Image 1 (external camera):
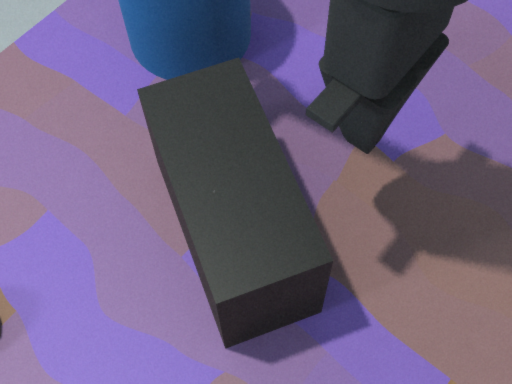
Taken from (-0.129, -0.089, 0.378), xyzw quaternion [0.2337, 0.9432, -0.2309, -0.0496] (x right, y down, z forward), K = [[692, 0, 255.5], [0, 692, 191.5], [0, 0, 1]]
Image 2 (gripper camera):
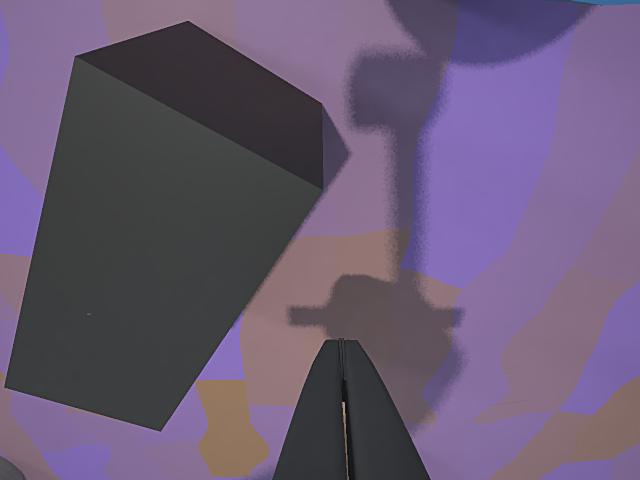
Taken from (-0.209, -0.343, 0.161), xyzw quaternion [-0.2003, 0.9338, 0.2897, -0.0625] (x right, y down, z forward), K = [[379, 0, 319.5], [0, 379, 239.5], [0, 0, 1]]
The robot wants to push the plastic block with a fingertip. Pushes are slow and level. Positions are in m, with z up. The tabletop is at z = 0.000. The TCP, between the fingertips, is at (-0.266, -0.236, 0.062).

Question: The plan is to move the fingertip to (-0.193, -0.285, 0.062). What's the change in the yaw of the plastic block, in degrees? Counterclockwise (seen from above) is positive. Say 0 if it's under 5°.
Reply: 34

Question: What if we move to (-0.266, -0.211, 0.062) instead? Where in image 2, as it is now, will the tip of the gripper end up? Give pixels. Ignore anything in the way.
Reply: (314, 385)

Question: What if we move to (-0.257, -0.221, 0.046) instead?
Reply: (306, 336)

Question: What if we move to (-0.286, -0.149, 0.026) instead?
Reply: (303, 397)

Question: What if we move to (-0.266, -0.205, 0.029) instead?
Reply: (310, 334)

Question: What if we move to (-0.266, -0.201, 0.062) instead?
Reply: (306, 396)

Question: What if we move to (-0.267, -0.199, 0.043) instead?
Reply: (307, 365)

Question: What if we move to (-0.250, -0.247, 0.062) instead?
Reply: (314, 320)

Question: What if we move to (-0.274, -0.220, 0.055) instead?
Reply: (339, 363)
